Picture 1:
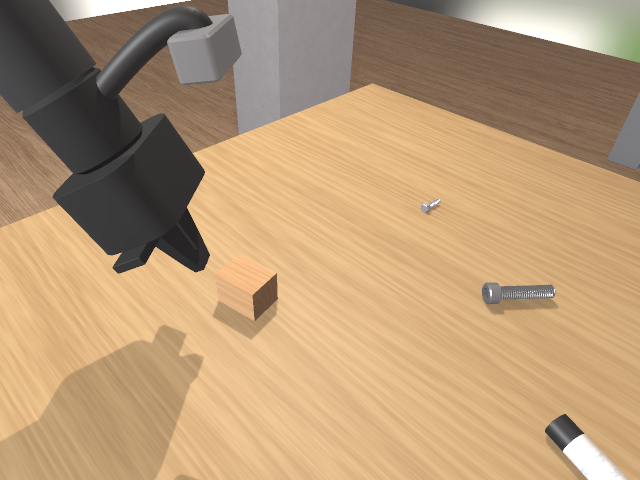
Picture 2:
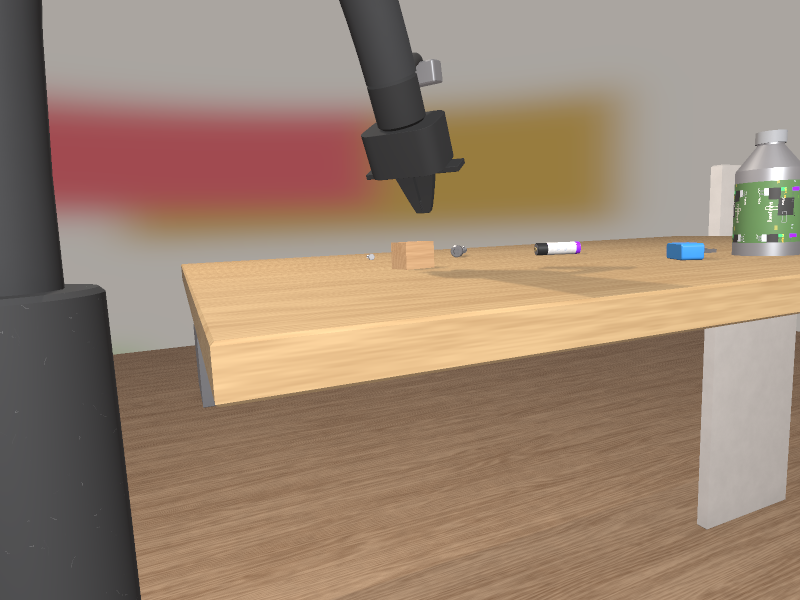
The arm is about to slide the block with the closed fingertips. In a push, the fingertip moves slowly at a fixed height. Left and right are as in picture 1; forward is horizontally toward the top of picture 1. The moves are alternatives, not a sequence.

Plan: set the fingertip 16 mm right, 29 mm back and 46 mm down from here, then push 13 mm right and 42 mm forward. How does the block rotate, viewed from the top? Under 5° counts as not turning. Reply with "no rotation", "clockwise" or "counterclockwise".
counterclockwise

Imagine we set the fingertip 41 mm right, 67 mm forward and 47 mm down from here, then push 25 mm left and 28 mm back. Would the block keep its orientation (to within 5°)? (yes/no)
no

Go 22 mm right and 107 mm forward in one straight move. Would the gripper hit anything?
No

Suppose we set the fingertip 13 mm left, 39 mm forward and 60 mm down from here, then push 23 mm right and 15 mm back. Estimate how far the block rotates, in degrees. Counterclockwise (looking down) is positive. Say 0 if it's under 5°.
20

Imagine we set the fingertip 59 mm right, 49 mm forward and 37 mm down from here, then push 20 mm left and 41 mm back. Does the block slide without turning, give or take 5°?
No.

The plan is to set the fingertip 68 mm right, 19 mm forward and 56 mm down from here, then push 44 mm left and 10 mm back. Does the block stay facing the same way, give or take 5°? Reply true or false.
false

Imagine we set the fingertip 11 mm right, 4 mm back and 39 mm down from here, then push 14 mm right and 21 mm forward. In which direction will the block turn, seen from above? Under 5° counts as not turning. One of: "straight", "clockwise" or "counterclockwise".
counterclockwise

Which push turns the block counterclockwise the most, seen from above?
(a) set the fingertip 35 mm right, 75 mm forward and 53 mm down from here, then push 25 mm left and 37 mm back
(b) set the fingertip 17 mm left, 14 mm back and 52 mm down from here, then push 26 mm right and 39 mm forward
(a)

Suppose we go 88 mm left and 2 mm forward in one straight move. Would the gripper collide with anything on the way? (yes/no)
no
